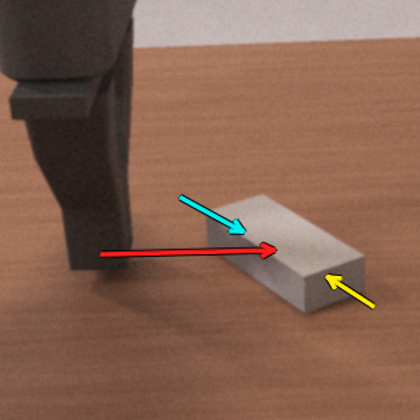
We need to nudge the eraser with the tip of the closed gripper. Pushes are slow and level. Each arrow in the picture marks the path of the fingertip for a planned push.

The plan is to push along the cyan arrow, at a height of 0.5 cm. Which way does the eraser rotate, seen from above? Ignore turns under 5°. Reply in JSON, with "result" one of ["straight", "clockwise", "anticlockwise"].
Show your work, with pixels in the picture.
The push goes from (181, 197) to (242, 231).
In the picture, it goes mostly right.
The center of mass is at (282, 250).
The push's line passes through the center of mass.
Pushing right, through the center of mass, slides it with almost no turn.
Answer: {"result": "straight"}
